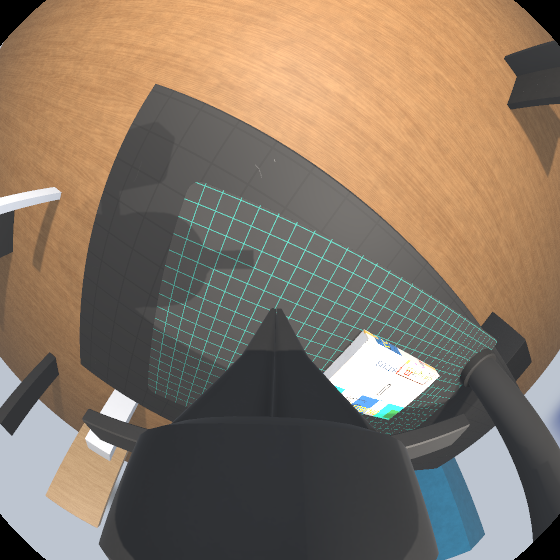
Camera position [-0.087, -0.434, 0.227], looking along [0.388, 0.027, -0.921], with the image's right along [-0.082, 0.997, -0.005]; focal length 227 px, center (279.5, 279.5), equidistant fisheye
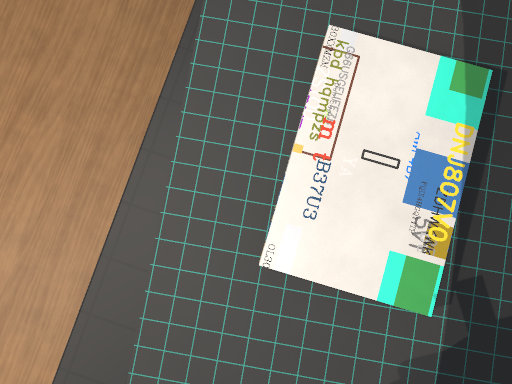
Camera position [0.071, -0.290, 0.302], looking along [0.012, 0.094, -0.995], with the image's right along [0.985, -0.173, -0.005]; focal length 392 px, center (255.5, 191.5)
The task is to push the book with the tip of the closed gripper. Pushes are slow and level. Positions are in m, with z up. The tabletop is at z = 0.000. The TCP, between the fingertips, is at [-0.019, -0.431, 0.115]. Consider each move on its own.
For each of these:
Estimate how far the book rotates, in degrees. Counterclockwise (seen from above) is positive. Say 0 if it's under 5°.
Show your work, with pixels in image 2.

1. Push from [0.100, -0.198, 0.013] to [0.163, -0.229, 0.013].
Center of mass: [374, 167]
Path: [274, 102] to [364, 128]
Looking along the push, its line passes 0.026 m left of the center of mass.
Pushing on the left turns it clockwise.
Answer: -16

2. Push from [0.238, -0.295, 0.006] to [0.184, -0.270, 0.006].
Center of mass: [374, 167]
Path: [476, 198] to [399, 178]
Looking along the push, its line passes 0.002 m left of the center of mass.
That leaves almost no lever to turn it.
Answer: 0
